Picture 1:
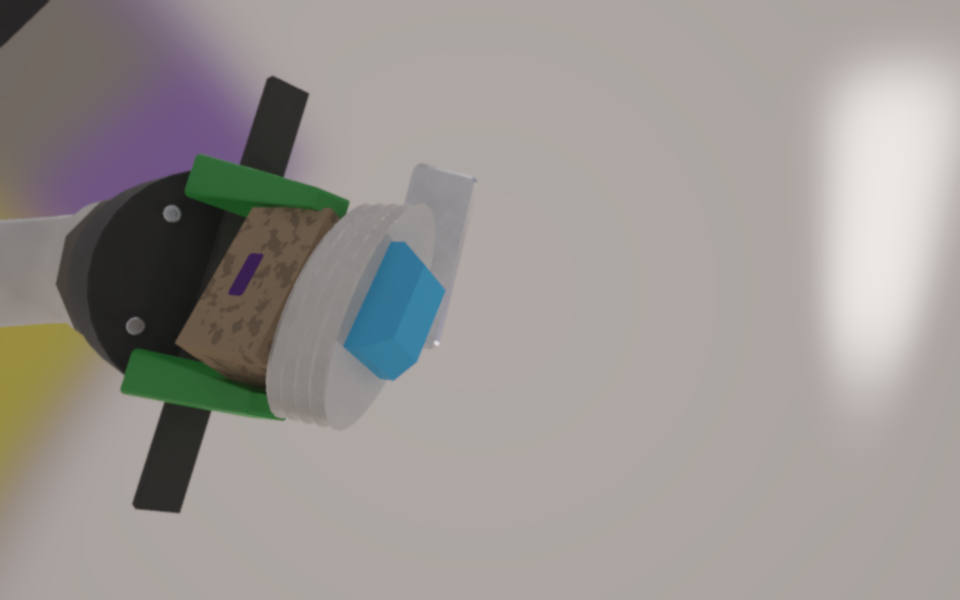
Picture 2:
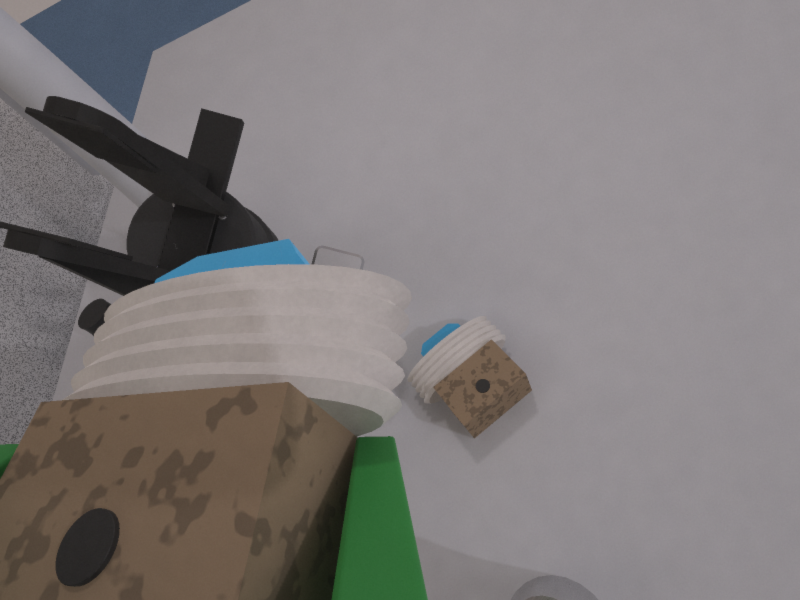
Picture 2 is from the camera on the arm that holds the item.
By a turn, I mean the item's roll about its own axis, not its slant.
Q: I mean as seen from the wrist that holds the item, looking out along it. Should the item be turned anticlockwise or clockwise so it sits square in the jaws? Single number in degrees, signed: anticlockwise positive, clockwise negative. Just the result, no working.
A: -18.7
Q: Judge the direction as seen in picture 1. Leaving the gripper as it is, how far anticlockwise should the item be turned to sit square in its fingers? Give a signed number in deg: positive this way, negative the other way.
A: 18.7
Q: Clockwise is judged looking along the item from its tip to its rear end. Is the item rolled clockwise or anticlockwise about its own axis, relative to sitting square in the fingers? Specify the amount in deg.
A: 18.7° clockwise
